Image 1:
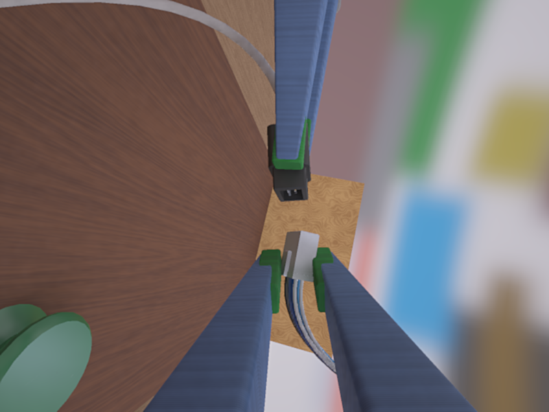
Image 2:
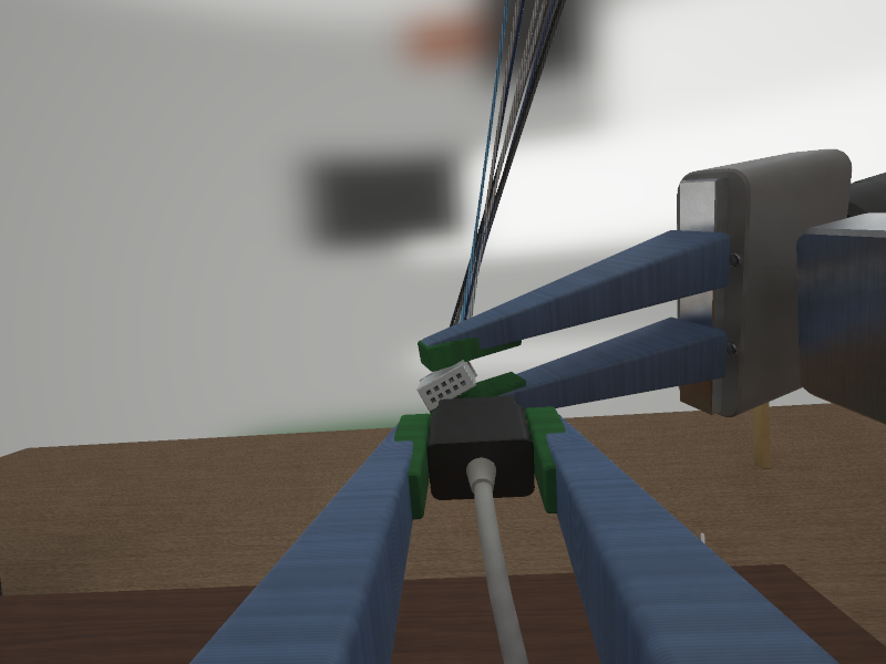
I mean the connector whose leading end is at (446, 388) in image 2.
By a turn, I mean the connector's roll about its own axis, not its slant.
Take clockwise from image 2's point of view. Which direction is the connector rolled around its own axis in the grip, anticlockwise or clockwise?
Anticlockwise

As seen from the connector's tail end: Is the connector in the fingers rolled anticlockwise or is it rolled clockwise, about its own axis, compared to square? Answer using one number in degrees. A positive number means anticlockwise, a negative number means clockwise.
-22

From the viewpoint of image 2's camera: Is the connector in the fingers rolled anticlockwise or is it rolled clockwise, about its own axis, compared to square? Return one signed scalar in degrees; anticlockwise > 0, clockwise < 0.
22

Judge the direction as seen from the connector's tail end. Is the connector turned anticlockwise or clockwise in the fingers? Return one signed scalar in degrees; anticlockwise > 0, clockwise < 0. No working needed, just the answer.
-22
